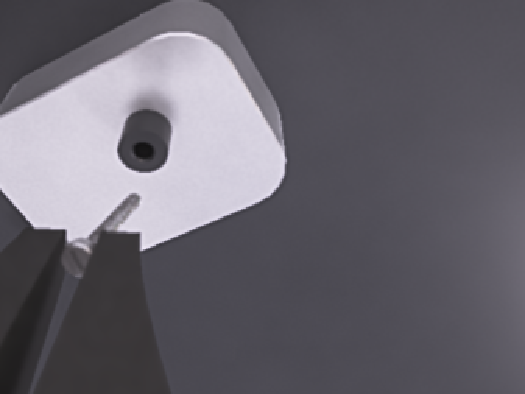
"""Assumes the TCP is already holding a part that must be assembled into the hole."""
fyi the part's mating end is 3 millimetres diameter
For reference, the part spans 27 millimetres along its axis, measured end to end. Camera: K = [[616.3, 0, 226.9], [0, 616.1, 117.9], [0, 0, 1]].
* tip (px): [134, 199]
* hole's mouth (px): [142, 152]
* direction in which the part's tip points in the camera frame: [0.19, -0.23, 0.96]
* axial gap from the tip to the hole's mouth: 8.9 mm
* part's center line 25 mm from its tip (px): [82, 255]

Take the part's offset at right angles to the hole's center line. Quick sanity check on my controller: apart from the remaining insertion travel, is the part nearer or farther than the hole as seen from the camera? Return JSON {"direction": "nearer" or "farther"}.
{"direction": "farther"}
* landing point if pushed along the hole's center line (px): [140, 172]
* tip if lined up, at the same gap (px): [136, 177]

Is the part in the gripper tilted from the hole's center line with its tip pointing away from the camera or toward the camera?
away
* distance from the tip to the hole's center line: 5.3 mm
